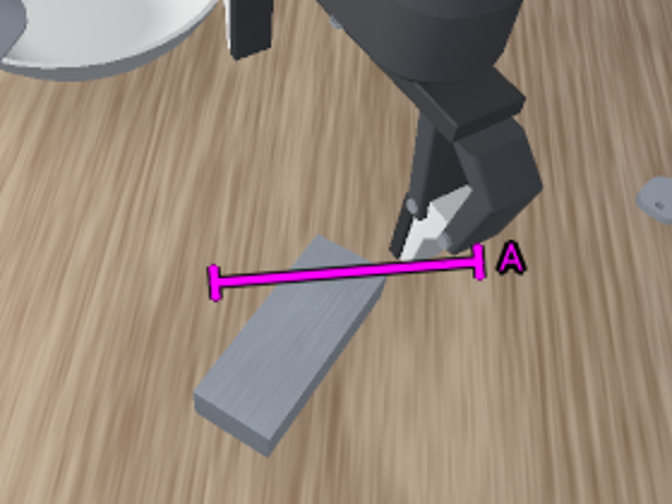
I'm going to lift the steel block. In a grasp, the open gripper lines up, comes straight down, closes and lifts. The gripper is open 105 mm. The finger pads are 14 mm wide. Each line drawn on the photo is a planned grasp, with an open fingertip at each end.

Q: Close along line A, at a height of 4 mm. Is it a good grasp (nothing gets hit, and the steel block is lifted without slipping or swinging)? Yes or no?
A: No
